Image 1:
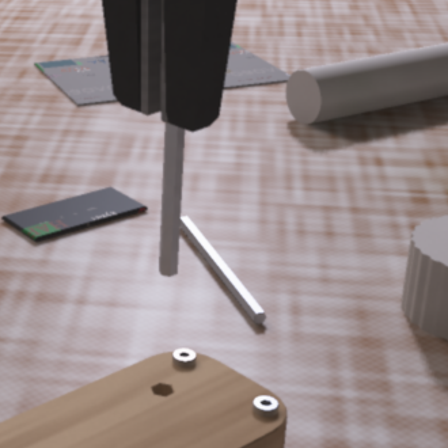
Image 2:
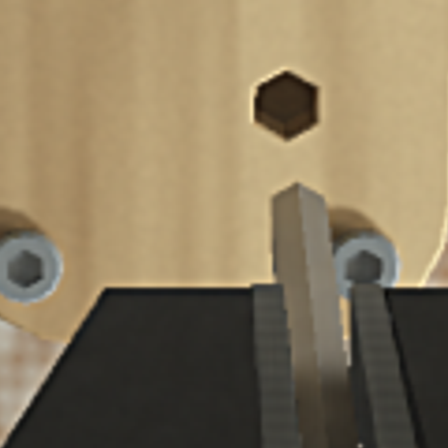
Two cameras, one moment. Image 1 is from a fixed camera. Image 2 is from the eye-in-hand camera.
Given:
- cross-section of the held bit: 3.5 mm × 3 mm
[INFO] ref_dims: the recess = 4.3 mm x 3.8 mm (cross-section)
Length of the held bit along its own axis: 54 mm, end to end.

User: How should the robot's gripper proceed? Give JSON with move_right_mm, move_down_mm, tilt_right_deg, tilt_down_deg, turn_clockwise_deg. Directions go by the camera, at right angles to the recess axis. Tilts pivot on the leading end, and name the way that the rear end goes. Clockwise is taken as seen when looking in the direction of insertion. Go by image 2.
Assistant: {"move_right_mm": 0.0, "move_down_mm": -0.2, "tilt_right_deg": 0, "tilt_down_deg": -1, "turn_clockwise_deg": 0}
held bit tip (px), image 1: [168, 273]
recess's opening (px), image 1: [162, 389]
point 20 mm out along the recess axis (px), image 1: [166, 294]
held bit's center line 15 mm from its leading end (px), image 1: [171, 193]
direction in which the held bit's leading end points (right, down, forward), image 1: [0.01, 0.89, 0.45]
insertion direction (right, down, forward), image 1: [0.02, 0.89, 0.45]
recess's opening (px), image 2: [285, 105]
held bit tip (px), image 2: [297, 211]
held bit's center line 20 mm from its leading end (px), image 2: [309, 321]
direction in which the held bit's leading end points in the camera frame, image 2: [0.00, -0.31, 0.95]
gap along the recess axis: 24.1 mm
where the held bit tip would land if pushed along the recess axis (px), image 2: [285, 107]
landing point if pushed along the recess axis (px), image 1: [163, 389]
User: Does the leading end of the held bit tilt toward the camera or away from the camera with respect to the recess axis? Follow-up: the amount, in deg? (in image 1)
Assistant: 0 degrees
